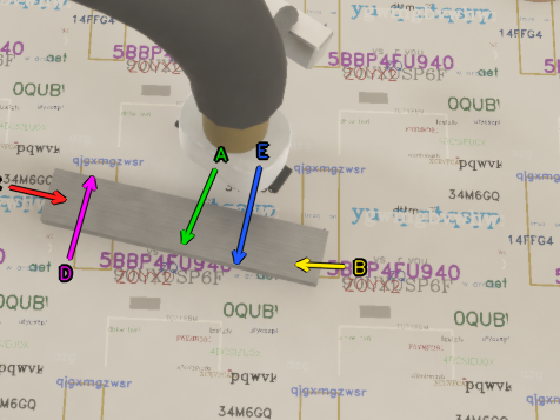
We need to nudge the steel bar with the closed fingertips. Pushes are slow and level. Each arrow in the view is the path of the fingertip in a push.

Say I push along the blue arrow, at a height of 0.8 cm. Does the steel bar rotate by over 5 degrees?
Yes
